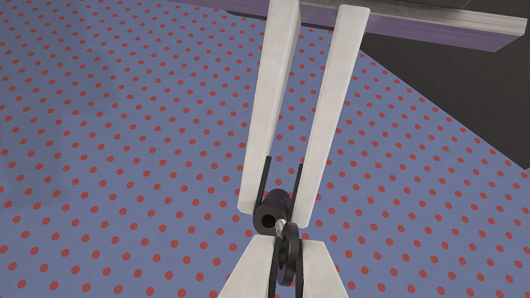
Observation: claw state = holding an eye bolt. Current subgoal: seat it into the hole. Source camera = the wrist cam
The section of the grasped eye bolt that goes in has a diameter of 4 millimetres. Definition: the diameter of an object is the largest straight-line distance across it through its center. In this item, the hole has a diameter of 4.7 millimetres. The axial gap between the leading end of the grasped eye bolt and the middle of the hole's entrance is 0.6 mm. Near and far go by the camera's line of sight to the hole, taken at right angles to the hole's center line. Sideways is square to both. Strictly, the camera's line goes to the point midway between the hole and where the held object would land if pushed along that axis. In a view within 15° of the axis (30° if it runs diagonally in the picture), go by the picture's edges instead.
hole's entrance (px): (268, 221)
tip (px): (281, 224)
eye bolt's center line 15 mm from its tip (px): (286, 248)
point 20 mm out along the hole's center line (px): (255, 248)
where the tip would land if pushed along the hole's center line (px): (281, 223)
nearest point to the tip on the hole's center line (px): (268, 222)
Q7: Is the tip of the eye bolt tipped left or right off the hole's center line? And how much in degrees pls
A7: 14° left
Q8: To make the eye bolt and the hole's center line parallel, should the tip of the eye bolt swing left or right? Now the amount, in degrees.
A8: 14° right
